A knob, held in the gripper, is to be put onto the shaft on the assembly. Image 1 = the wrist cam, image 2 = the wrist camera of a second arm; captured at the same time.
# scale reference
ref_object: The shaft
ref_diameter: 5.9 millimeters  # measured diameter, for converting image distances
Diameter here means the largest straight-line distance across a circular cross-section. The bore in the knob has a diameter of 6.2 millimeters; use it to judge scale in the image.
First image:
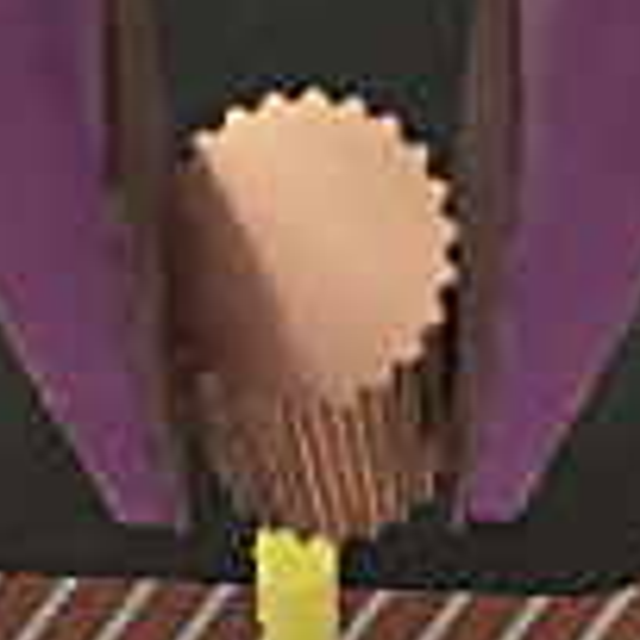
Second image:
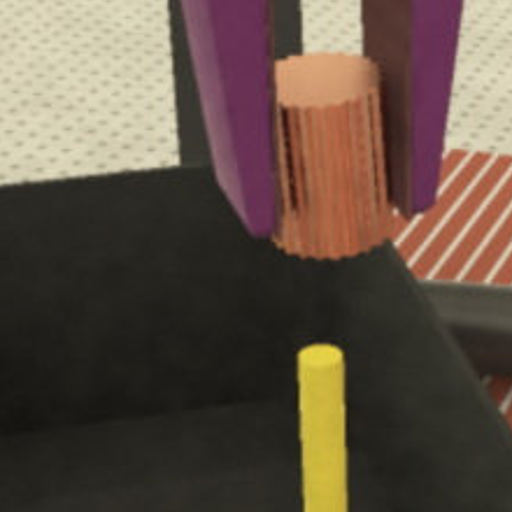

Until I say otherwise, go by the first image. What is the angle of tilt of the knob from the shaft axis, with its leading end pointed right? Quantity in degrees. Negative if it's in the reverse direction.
5

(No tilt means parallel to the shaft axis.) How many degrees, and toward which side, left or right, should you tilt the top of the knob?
5 degrees, right

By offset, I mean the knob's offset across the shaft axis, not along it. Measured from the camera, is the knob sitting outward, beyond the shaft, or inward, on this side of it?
Outward

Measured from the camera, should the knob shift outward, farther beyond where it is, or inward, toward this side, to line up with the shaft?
Inward

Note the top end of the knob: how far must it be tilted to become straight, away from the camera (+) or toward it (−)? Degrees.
4°

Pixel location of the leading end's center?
[332, 415]

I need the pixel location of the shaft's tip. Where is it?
[296, 549]

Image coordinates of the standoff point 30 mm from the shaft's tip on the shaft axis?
[287, 336]

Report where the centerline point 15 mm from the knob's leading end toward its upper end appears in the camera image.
[310, 307]

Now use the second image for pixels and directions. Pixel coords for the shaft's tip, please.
[320, 355]

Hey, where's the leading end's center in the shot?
[332, 227]

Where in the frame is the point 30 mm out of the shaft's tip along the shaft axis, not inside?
[313, 146]

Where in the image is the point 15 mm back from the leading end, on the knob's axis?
[322, 123]

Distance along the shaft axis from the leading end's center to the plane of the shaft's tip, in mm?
17.9 mm

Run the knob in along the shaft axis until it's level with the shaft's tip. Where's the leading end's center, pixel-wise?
[336, 348]

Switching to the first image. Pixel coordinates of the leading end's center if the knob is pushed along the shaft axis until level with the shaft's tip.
[331, 532]

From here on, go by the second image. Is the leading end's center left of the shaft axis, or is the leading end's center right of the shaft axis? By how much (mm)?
2.2 mm right

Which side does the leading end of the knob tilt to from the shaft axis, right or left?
right

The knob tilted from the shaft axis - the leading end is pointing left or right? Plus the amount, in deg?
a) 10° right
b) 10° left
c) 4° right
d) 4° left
c
